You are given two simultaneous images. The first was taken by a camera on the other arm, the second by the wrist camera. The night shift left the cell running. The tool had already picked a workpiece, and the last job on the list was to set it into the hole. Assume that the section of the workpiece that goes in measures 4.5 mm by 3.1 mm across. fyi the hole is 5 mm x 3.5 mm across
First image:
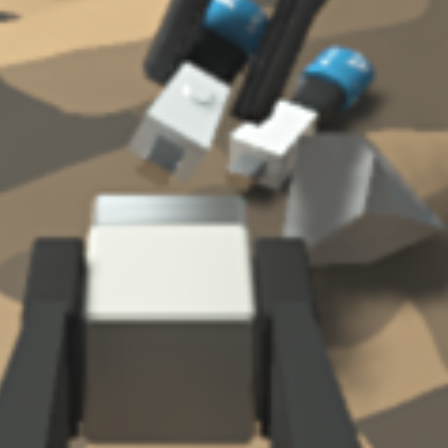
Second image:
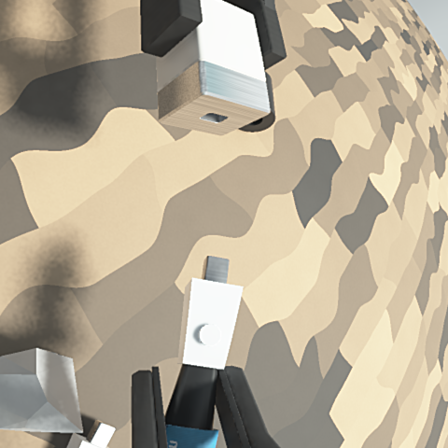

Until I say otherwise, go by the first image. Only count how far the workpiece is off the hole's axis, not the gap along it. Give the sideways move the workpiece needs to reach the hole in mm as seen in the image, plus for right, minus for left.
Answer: +2.0 mm
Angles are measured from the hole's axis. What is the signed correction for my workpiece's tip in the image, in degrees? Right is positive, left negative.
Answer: 18°
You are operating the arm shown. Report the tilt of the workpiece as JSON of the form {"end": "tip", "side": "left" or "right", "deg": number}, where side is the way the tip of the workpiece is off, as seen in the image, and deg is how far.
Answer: {"end": "tip", "side": "left", "deg": 18}
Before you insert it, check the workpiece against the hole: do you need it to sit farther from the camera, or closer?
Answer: Closer
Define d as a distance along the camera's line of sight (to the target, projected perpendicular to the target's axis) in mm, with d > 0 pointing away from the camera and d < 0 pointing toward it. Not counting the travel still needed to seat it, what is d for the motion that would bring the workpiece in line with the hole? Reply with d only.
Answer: -3.9
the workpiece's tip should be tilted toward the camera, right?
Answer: yes
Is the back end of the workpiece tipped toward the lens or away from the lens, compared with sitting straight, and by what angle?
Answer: Toward the lens, 10°
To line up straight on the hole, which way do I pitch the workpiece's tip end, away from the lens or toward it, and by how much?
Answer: Toward the lens, 10°
